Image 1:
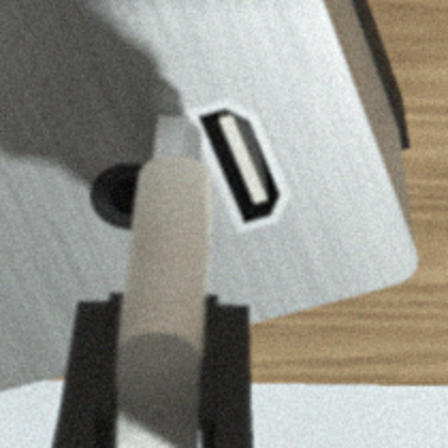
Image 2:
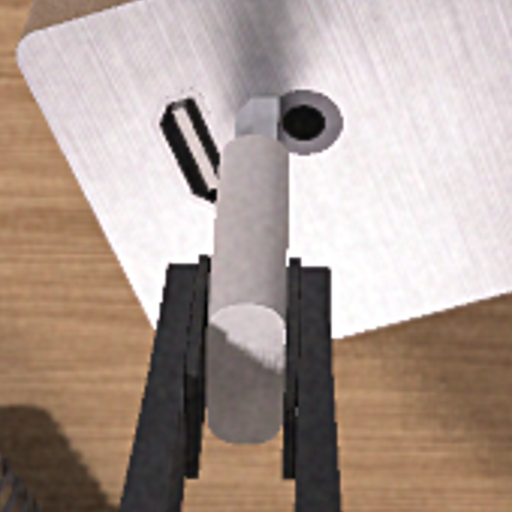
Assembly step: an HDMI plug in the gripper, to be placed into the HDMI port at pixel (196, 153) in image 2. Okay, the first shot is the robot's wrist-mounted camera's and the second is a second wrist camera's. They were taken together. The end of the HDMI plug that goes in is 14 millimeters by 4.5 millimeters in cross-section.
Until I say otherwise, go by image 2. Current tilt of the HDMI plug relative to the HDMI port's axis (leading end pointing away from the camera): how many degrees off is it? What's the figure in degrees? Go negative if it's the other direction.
0
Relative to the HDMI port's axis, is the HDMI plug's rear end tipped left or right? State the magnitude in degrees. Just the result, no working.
right, 1°
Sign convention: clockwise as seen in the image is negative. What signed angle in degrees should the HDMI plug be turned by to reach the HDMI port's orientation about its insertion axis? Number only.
21
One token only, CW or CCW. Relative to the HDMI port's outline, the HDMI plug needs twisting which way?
CCW
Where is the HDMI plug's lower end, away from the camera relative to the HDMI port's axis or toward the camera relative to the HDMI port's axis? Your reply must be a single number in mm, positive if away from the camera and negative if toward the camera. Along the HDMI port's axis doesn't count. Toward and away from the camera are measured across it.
-1.5
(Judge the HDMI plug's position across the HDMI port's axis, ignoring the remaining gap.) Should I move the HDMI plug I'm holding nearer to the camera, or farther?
I should move it farther.
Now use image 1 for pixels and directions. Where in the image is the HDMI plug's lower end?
(179, 171)
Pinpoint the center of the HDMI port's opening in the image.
(243, 164)
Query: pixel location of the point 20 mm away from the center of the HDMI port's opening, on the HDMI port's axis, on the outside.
(242, 290)
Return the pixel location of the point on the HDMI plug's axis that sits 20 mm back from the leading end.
(168, 297)
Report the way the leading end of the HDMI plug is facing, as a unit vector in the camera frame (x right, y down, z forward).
[0.01, -0.44, 0.90]
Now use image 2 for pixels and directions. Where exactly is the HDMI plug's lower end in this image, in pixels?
(256, 148)
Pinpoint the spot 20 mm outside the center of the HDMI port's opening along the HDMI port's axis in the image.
(180, 274)
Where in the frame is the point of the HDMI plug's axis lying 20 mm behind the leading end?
(250, 269)
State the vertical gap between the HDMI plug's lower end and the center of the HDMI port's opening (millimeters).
0.2 mm
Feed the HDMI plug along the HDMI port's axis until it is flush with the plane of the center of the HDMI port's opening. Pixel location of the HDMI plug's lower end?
(256, 147)
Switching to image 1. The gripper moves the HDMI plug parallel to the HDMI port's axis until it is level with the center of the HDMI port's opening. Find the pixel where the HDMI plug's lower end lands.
(179, 170)
